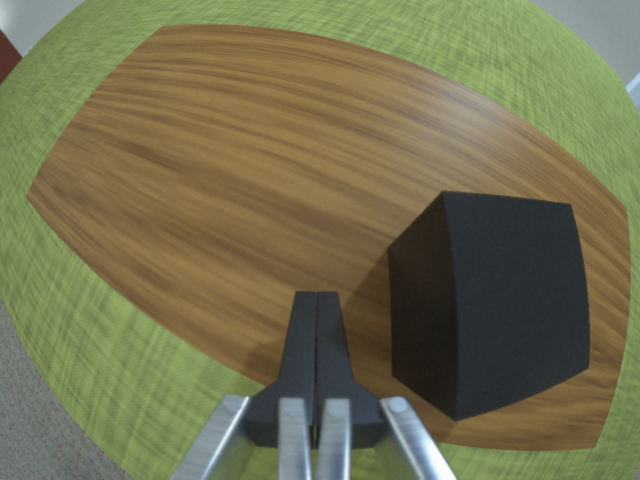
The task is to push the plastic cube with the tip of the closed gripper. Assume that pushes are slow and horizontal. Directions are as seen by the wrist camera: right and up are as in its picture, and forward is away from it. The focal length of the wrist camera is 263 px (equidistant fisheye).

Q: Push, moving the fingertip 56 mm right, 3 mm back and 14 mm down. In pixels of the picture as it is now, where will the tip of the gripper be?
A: [441, 337]

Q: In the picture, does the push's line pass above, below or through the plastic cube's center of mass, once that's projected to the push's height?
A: Below it

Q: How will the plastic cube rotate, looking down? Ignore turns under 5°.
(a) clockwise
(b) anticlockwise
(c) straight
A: b
